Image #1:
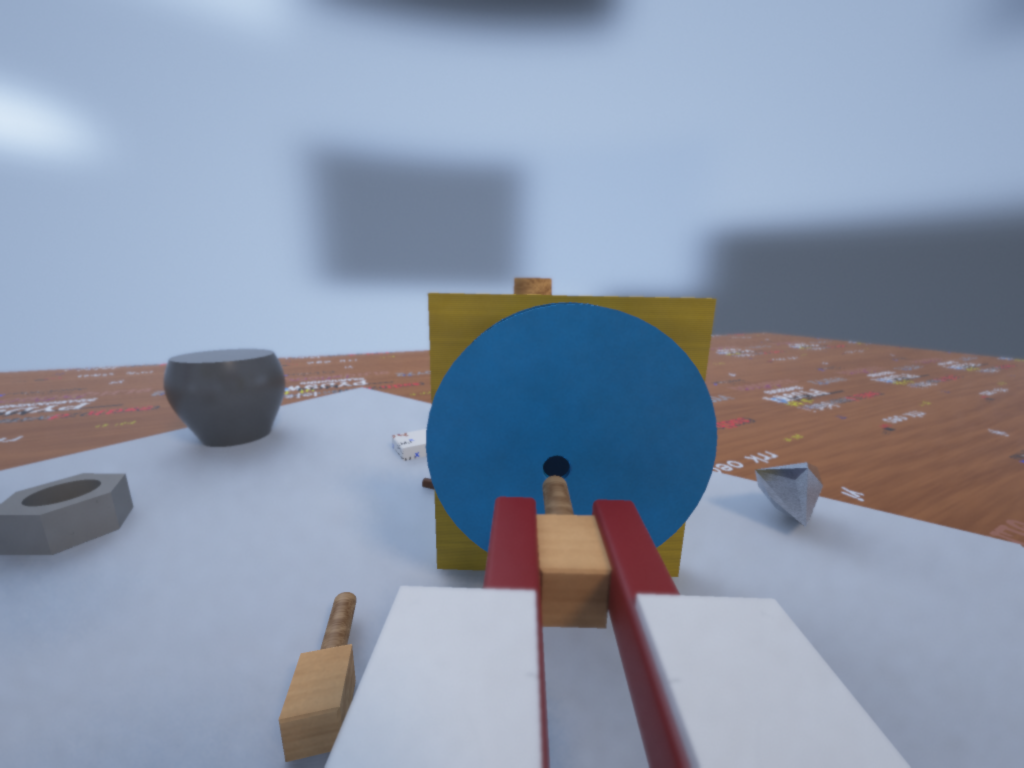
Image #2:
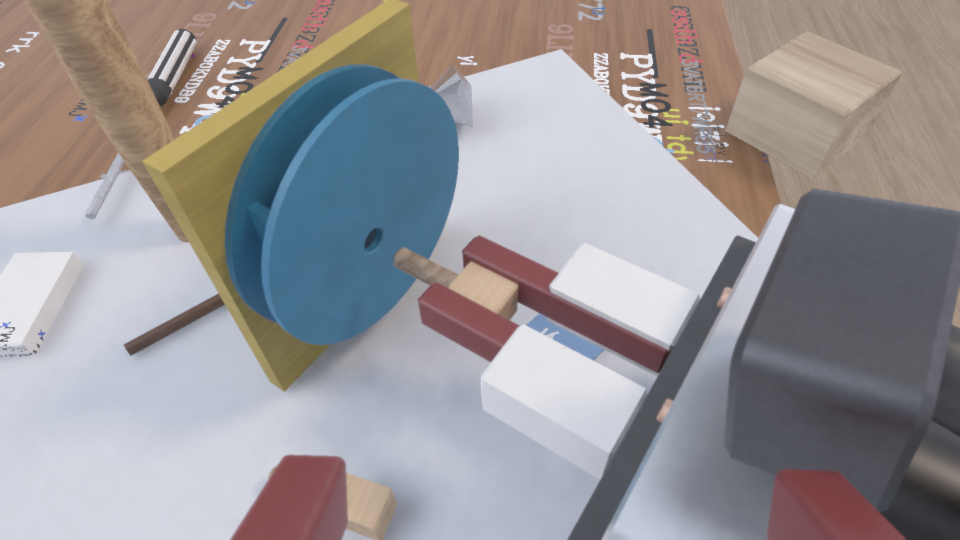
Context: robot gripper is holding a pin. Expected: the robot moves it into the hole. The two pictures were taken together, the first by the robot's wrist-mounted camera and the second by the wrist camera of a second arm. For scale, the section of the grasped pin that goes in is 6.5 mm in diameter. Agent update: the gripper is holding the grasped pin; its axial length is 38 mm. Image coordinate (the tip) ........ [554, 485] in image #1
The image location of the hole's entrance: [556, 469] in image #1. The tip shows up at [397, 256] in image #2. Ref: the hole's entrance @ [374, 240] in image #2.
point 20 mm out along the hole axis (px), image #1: [563, 507]
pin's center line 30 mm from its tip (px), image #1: [568, 566]
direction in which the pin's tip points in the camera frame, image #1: [0.01, -0.24, 0.97]
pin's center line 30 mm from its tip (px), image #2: [482, 299]
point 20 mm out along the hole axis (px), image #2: [426, 267]
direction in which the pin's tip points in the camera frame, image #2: [-0.84, -0.41, 0.36]
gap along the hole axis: 10.6 mm
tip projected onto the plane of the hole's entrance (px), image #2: [370, 242]
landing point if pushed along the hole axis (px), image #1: [551, 466]
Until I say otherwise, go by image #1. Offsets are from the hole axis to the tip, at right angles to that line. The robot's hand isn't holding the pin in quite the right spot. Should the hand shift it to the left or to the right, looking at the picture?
It should shift it to the right.
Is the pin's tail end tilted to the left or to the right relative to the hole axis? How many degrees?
right, 1°
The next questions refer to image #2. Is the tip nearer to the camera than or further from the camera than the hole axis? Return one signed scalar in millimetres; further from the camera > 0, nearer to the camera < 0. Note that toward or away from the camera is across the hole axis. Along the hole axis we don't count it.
-1.4
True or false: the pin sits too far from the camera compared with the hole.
False
